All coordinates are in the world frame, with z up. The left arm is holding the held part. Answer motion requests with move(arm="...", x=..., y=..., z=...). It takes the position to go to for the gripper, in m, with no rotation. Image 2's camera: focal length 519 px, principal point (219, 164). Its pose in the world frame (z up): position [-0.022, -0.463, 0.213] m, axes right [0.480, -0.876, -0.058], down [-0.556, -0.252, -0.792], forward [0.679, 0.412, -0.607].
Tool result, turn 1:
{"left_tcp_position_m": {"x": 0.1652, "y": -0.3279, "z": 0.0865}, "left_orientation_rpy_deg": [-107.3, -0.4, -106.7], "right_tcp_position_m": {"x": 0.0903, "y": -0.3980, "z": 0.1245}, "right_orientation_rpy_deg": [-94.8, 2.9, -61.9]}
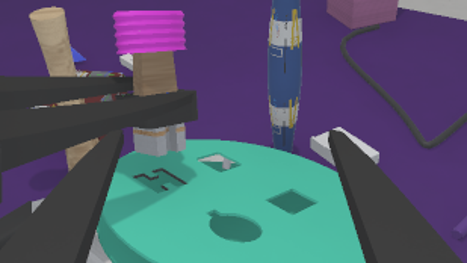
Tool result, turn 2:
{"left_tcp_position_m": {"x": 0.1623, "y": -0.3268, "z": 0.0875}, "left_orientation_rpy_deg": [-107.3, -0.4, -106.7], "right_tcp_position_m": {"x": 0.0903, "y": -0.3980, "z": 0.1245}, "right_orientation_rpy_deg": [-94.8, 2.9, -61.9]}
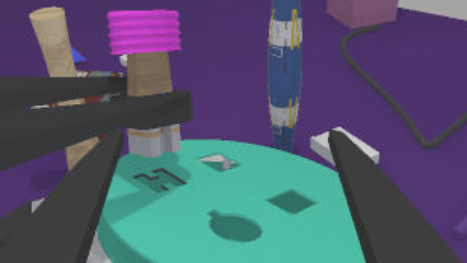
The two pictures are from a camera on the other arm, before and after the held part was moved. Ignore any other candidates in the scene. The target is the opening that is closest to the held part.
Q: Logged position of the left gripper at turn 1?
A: {"x": 0.1652, "y": -0.3279, "z": 0.0865}

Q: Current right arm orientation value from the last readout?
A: [-94.8, 2.9, -61.9]
